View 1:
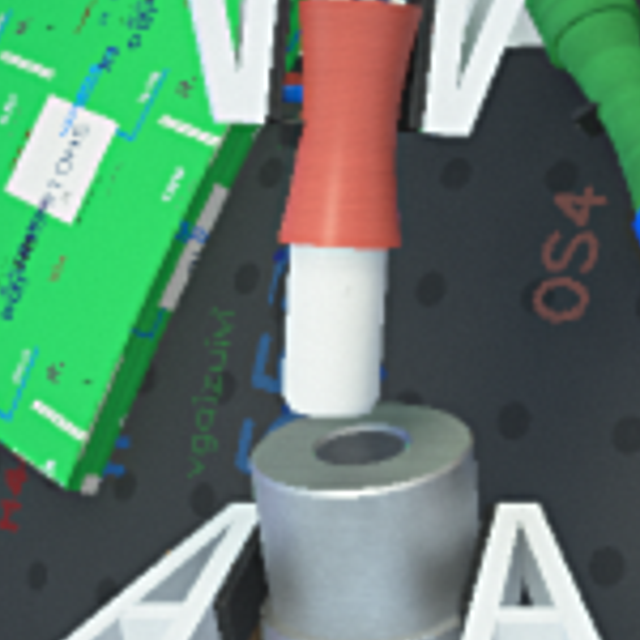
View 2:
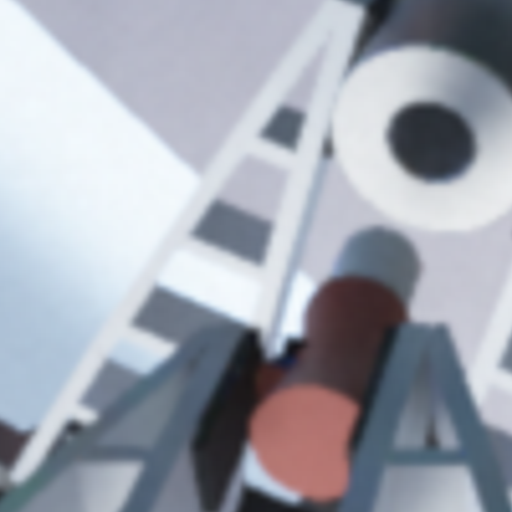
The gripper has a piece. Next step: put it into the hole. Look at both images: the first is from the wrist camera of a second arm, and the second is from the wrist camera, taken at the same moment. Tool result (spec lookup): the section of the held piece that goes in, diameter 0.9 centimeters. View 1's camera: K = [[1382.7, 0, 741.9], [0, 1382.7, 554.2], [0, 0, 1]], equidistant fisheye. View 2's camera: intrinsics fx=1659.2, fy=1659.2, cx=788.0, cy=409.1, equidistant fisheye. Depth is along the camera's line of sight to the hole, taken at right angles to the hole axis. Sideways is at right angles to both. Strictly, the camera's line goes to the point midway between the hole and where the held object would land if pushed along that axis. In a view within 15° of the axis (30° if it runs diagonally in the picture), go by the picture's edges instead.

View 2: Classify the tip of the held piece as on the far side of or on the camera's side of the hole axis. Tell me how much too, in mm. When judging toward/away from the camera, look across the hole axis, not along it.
far side, 10 mm
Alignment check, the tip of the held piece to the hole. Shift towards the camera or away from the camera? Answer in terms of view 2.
towards
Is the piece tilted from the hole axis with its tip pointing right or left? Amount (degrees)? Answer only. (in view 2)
left, 4°
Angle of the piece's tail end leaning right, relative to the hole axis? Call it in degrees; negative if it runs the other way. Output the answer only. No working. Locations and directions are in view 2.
4
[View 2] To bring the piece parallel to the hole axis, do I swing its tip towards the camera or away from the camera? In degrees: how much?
towards, 13°
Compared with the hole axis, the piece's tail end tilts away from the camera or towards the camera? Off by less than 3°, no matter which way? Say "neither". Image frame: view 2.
towards
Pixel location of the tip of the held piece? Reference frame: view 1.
x=330, y=408
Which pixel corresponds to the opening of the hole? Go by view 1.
x=360, y=444
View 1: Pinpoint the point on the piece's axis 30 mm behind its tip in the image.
x=352, y=83
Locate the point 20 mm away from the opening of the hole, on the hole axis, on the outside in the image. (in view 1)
x=343, y=255
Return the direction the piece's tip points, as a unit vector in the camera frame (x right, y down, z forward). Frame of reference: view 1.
[-0.11, 0.96, 0.27]
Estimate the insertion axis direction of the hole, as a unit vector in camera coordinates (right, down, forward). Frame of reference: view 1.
[-0.02, 0.88, 0.47]
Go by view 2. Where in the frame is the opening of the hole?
x=430, y=142
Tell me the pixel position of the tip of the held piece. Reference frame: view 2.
x=382, y=259
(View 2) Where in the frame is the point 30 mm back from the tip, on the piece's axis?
x=328, y=401
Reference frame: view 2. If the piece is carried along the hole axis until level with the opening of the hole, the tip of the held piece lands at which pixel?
x=405, y=217
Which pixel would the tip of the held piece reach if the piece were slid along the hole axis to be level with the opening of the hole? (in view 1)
x=339, y=488
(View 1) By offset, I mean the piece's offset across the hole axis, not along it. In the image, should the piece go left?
No
